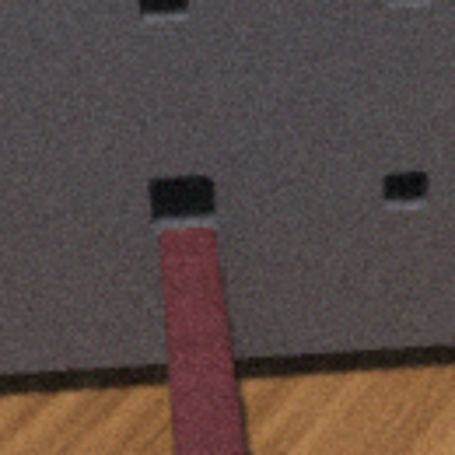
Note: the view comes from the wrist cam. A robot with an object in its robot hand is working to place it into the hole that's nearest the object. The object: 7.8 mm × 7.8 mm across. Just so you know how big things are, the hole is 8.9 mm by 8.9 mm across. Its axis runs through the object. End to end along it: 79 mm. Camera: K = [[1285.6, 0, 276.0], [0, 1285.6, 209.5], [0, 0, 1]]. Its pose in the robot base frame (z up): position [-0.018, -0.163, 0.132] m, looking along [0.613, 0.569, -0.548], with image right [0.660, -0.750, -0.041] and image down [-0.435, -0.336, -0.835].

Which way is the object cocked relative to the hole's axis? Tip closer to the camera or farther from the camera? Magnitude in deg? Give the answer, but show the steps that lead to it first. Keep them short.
Tip at (187, 249)
30 mm back along its center line: (202, 392)
If it were straight, that would be at (186, 393)
The difference has a component of 1.3 px closer to the camera
At about 6.37 px/mm, that's 1.3 / 6.37 = 0.2 mm
Its tail end leans asin(0.2 / 30) = 0° that way
Final answer: 0°
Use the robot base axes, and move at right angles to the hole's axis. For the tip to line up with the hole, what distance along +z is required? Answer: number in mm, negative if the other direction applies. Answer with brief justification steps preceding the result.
Move right ≈ -0.7 mm, along [0.70, -0.71, -0.09]
Move farther from the camera ≈ -5.0 mm, along [-0.06, 0.06, -1.00]
z: -0.7 × -0.09 + -5.0 × -1.0 = 5.1 mm
Final answer: 5.1
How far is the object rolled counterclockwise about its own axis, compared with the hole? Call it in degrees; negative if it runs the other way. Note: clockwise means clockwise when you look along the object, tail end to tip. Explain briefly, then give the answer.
Across its tip, its midline runs from (162, 251) to (212, 248)
Matched to the hole, that would run from (162, 252) to (212, 247)
So it's rolled about 2° clockwise
Final answer: -2
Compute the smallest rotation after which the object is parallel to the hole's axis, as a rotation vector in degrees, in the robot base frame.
[0, 0, -4]
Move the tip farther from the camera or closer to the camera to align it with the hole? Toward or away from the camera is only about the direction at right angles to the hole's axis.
Closer
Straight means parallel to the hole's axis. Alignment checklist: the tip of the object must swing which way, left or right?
right
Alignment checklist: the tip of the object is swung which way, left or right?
left
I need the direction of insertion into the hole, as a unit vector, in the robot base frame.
[0.71, 0.70, 0.00]
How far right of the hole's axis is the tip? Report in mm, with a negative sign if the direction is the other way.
0.7
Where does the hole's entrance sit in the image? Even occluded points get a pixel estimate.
(183, 205)
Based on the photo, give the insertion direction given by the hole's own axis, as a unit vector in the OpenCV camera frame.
[-0.05, -0.55, 0.84]
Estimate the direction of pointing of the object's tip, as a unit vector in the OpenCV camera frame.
[-0.12, -0.54, 0.83]
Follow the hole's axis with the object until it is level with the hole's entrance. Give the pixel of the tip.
(187, 235)
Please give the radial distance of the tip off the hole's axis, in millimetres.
5.1 mm
